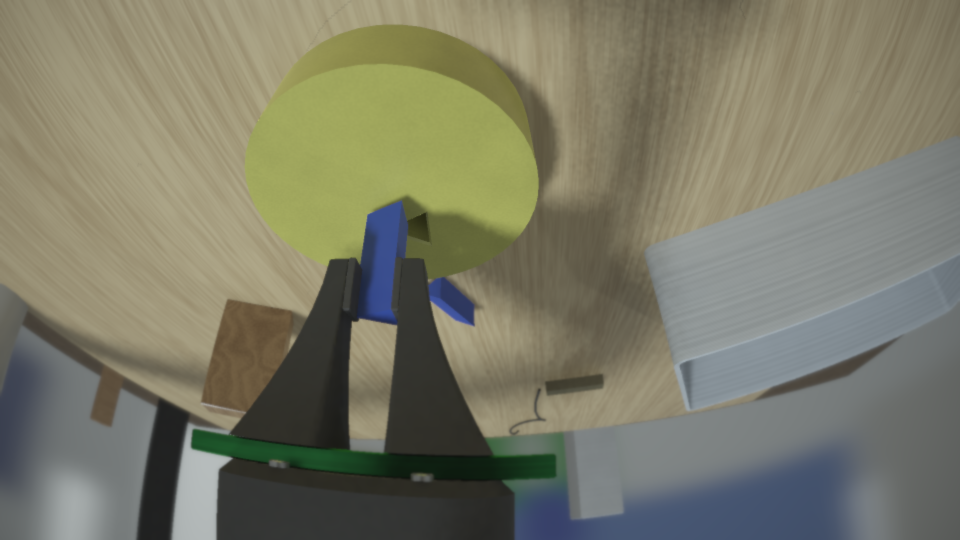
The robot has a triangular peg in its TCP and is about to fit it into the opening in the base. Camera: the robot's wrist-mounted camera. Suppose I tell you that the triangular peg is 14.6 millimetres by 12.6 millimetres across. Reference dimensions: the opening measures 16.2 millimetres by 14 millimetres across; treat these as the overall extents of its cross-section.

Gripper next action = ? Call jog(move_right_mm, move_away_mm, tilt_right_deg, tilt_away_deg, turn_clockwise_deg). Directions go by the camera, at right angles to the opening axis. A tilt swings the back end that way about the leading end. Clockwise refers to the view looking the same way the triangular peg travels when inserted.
jog(8.0, 10.0, -1, -9, 0)
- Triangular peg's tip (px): x=392, y=213
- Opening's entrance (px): x=414, y=230
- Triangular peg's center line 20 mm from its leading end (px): x=386, y=268
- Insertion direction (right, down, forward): [-0.02, -0.83, 0.56]
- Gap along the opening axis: 2 mm
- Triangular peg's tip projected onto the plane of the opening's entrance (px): x=393, y=208
